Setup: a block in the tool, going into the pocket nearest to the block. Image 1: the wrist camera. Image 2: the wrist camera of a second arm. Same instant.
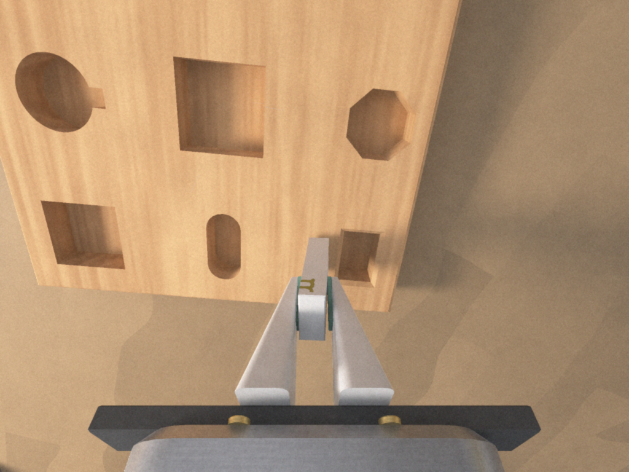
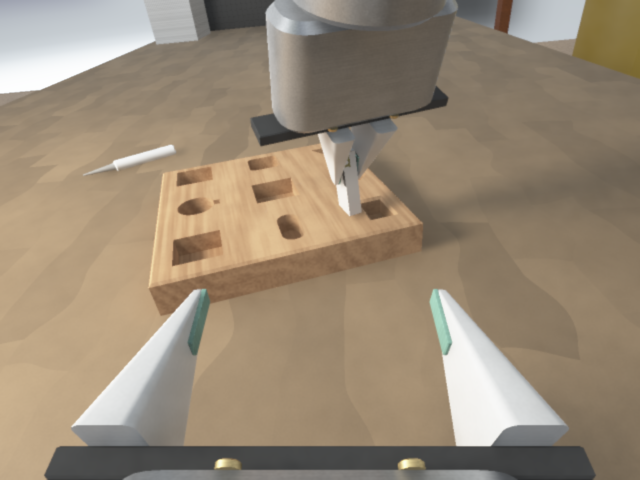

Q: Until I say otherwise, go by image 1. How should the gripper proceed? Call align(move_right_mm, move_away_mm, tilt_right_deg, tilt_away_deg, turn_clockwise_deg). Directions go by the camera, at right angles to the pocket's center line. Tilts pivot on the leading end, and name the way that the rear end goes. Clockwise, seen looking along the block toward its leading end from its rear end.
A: align(16.6, 5.6, 3, 1, 5)
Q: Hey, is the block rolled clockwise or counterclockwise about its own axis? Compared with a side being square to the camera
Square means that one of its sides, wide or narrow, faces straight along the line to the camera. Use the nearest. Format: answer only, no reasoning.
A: Counterclockwise
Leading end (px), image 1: (318, 255)
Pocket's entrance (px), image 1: (358, 259)
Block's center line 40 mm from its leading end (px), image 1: (312, 314)
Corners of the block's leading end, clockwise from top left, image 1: (309, 237), (328, 237), (328, 273), (309, 272)
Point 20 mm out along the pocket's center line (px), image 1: (365, 284)
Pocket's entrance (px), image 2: (376, 207)
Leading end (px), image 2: (350, 209)
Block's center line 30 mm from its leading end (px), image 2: (344, 166)
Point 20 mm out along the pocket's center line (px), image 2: (375, 179)
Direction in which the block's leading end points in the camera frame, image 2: [0.15, 0.81, 0.56]
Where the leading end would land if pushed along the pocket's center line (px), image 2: (350, 211)
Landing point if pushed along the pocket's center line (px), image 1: (318, 253)
